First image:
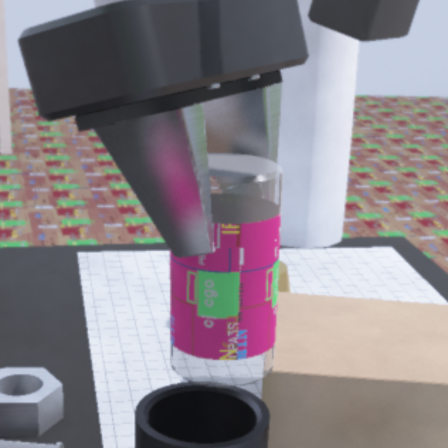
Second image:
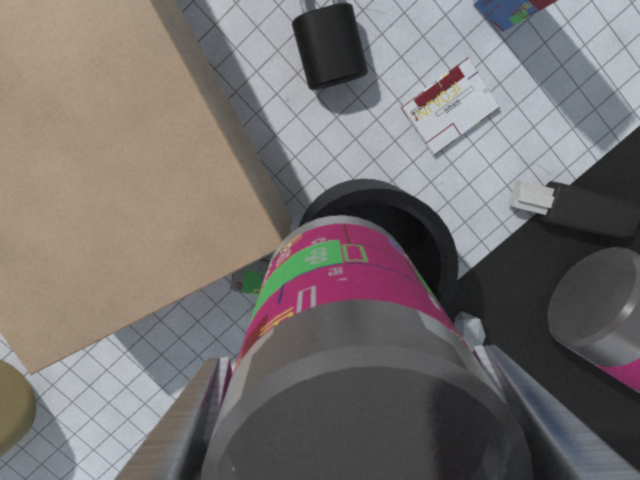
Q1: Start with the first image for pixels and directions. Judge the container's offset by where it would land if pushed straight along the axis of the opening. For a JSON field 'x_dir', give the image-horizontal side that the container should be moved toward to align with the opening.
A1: left

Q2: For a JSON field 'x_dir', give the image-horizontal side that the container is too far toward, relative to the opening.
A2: right

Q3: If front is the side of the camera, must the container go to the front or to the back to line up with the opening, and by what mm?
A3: To the front, 12.0 mm.

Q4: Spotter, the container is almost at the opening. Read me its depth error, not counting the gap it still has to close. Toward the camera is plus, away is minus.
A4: -12.0 mm

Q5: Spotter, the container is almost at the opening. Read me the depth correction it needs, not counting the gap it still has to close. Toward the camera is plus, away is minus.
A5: +12.0 mm
